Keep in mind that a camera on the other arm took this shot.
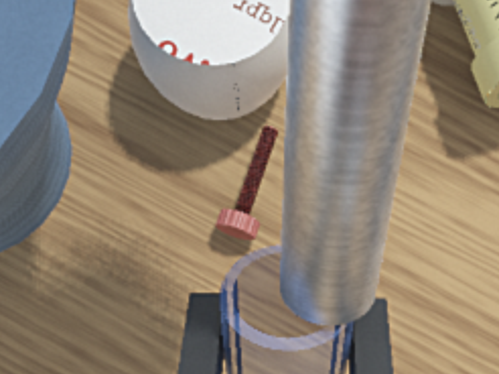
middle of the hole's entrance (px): (288, 293)
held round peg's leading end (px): (327, 287)
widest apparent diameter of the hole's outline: 111 px
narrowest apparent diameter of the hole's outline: 85 px
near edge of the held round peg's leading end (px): (326, 325)
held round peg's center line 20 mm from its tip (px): (337, 202)
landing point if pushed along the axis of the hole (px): (327, 294)
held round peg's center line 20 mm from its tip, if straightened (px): (335, 202)

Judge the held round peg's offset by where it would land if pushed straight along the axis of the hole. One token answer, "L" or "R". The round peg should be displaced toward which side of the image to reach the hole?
L
